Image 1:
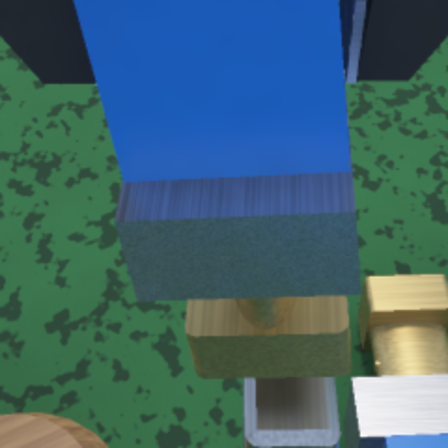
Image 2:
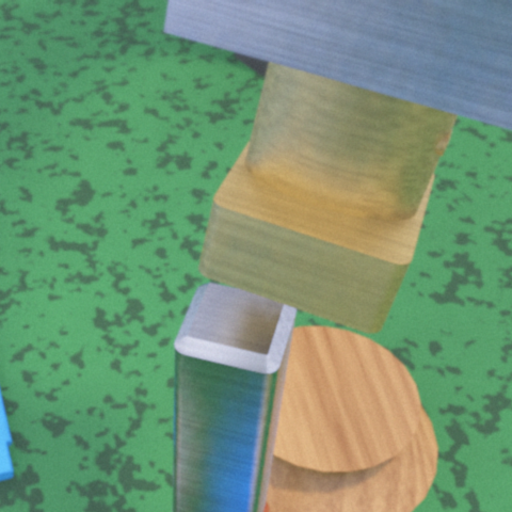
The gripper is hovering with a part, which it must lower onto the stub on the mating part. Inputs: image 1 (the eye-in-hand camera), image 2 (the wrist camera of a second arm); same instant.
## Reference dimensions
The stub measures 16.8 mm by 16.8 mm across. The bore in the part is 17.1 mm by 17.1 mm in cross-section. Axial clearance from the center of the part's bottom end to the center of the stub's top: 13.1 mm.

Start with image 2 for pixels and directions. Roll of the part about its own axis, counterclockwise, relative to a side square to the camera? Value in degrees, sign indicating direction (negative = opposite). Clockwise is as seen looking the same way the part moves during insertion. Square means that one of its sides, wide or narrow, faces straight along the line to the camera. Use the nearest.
-3
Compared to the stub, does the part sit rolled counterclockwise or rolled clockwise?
Clockwise
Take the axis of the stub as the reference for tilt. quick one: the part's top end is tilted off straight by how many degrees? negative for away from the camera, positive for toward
-6°
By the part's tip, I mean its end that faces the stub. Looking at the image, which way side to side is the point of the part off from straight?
Left
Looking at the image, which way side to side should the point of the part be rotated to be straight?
Right
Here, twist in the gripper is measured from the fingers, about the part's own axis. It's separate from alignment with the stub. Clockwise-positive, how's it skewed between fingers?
+4°
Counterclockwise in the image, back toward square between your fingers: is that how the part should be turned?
Yes
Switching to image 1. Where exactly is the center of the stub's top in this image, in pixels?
[291, 393]
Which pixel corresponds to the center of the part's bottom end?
[273, 310]
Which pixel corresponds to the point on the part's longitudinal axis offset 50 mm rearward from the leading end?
[240, 100]
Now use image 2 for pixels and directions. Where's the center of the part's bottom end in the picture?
[306, 254]
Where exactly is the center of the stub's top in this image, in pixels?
[237, 317]
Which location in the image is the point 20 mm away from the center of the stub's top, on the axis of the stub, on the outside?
[245, 220]
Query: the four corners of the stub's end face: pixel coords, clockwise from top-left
[209, 282], [285, 298], [267, 355], [186, 336]
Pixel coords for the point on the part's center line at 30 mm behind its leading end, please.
[368, 64]
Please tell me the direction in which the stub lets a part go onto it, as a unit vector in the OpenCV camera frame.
[0.04, 0.68, 0.73]
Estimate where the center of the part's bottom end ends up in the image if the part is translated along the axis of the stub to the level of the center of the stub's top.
[296, 316]
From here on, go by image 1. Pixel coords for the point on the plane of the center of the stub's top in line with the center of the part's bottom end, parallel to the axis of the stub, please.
[271, 346]
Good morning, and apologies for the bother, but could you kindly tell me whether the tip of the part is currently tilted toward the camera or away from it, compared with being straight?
Toward
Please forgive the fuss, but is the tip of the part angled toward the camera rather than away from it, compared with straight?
Yes
